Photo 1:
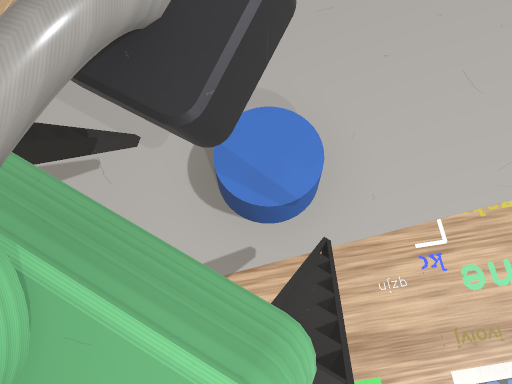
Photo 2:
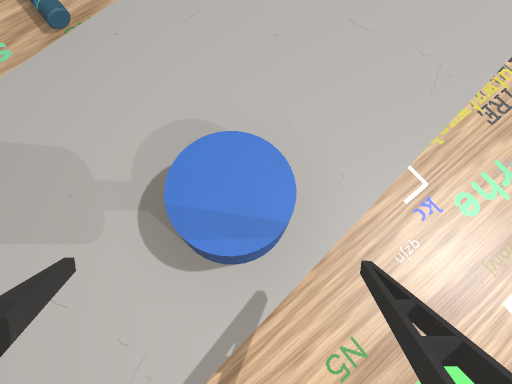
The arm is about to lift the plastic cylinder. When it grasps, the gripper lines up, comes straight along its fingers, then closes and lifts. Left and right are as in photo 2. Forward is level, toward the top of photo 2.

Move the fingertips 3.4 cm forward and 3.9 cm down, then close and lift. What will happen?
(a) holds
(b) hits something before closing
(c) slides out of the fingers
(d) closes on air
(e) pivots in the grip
a

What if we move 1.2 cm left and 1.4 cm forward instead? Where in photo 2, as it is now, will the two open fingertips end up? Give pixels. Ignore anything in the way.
(48, 226) and (326, 230)

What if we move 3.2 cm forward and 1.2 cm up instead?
(75, 173) and (362, 177)

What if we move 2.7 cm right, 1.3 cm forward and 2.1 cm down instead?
(161, 240) and (402, 243)

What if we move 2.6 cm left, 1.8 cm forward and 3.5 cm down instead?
(59, 236) and (283, 239)
